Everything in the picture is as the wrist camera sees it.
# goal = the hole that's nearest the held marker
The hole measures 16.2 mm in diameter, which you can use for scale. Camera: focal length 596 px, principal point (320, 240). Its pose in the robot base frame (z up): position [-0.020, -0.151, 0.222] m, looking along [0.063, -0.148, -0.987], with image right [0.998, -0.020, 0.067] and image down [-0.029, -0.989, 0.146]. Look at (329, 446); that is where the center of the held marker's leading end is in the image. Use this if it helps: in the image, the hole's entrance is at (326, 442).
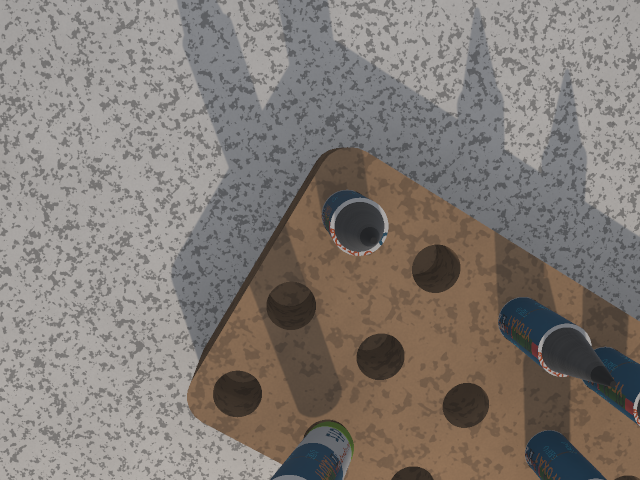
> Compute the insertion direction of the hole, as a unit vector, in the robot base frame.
[0.00, 0.00, -1.00]
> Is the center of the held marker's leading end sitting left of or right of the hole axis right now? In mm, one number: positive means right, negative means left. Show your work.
Leading end at (329, 446), hole at (326, 442)
Gap along the axis ≈ 10.2 mm
Pushed straight in, it lands at (327, 431)
Its miss has a component of 2.2 px right
Scale that way ≈ 2.96 px/mm
Offset = 2.2 / 2.96 = 0.7 mm
Answer: 0.7
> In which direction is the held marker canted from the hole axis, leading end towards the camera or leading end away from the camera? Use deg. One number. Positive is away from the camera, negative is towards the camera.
16
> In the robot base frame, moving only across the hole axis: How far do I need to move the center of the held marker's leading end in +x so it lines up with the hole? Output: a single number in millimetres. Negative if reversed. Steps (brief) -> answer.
Move right ≈ -0.8 mm, along [0.99, 0.14, 0.00]
Move away from the camera ≈ 3.8 mm, along [0.14, -0.99, 0.00]
x: -0.8 × 0.99 + 3.8 × 0.14 = -0.3 mm
Answer: -0.3
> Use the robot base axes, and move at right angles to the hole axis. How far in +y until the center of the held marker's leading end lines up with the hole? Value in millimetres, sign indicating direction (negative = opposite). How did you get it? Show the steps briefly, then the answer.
Move right ≈ -0.8 mm, along [0.99, 0.14, 0.00]
Move away from the camera ≈ 3.8 mm, along [0.14, -0.99, 0.00]
y: -0.8 × 0.14 + 3.8 × -0.99 = -3.9 mm
Answer: -3.9
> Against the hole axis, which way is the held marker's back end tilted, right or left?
Left
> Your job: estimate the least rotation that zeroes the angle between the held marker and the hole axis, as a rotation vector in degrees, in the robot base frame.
[15, 13, 0]
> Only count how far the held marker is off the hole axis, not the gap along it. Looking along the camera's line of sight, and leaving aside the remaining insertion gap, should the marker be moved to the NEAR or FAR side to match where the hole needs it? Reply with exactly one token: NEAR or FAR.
FAR
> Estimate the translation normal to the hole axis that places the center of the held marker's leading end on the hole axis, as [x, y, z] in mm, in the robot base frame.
[-0.2, -3.8, 0.0]
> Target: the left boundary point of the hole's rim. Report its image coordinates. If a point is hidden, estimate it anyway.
(303, 446)
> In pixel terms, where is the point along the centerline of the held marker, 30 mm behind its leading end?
(314, 472)
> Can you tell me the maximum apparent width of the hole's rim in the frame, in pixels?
48 px
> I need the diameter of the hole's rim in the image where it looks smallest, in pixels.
44 px
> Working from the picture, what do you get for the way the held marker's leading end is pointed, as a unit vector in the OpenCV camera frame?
[0.16, 0.10, 0.98]
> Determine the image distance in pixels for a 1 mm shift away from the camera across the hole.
2.8
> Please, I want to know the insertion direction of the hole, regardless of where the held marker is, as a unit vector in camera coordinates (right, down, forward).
[-0.07, -0.15, 0.99]
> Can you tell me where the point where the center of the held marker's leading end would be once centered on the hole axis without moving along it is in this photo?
(329, 457)
